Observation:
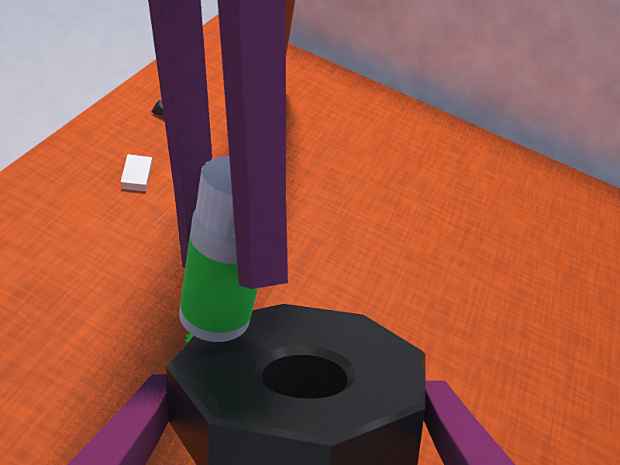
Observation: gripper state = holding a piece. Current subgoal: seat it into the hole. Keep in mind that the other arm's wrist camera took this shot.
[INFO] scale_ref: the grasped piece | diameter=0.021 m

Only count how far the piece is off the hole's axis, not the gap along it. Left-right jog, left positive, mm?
-26.4 mm
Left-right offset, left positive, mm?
26.4 mm
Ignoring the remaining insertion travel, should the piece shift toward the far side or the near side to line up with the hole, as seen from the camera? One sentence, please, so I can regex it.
It should shift toward the near side.
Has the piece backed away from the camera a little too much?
Yes
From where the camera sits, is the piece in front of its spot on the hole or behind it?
behind
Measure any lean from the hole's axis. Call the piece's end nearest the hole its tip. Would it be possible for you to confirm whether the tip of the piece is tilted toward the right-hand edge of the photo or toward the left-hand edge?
It is tilted toward the left-hand edge.
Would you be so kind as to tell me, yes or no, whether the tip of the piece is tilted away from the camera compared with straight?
Yes
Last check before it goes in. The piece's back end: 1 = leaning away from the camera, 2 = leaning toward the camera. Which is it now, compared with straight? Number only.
2
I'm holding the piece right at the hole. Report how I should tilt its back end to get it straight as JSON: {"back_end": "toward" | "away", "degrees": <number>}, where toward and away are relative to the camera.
{"back_end": "away", "degrees": 19}
